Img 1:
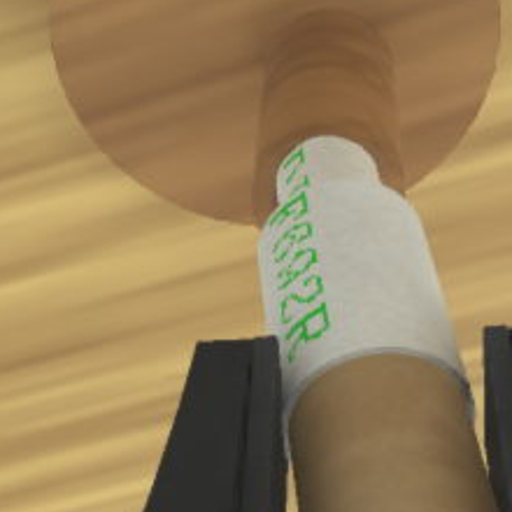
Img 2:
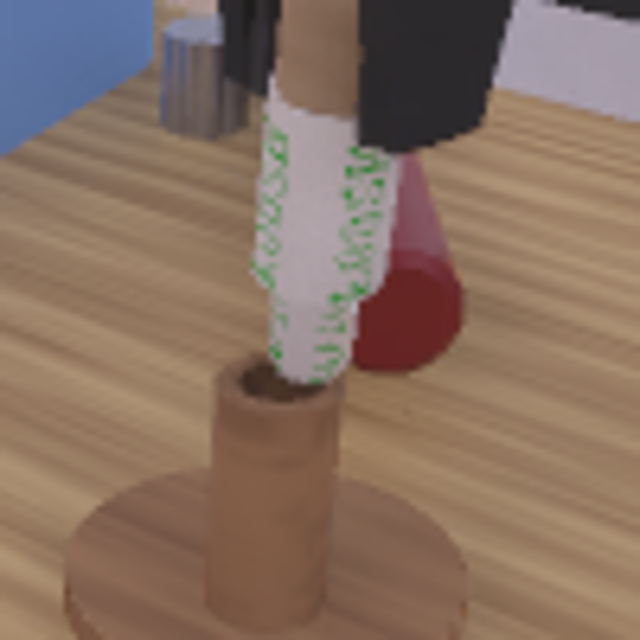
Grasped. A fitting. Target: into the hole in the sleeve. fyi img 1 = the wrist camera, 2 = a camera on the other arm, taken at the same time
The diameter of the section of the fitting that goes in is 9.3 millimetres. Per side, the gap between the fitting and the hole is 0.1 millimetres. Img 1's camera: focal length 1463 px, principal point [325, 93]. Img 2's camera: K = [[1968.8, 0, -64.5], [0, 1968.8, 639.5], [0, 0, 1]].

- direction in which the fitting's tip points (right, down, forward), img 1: [-0.11, -0.49, 0.87]
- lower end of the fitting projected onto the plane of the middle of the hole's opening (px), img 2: [307, 369]
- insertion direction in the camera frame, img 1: [0.00, -0.44, 0.90]
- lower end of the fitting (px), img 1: [324, 170]
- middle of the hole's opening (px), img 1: [328, 204]

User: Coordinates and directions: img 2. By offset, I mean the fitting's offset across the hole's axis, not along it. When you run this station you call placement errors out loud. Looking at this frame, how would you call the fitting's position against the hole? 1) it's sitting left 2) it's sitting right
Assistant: 2
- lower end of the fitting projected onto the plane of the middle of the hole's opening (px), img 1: [324, 166]
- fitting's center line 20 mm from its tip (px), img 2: [325, 210]
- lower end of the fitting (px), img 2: [308, 364]
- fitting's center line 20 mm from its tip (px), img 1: [352, 302]

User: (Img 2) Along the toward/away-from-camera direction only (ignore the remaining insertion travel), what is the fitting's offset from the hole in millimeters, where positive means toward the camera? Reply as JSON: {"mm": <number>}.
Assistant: {"mm": -3}

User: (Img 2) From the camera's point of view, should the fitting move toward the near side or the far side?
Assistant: Toward the near side.
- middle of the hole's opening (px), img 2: [279, 379]
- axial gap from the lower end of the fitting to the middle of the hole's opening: 1 mm
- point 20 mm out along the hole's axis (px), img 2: [291, 213]
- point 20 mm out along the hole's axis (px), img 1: [327, 328]

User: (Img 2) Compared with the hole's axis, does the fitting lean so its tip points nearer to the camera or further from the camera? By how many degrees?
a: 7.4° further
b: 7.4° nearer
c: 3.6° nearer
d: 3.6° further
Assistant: a

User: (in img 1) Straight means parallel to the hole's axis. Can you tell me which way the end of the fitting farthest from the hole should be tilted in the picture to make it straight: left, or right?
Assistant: Left

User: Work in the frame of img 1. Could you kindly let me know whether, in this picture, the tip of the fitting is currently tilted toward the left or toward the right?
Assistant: The tip is tilted toward the left.
